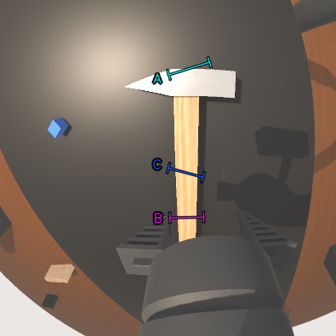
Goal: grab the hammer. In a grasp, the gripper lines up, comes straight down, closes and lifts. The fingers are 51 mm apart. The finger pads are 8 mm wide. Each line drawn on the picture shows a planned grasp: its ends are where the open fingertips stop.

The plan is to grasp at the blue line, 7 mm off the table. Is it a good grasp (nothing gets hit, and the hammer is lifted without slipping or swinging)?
No
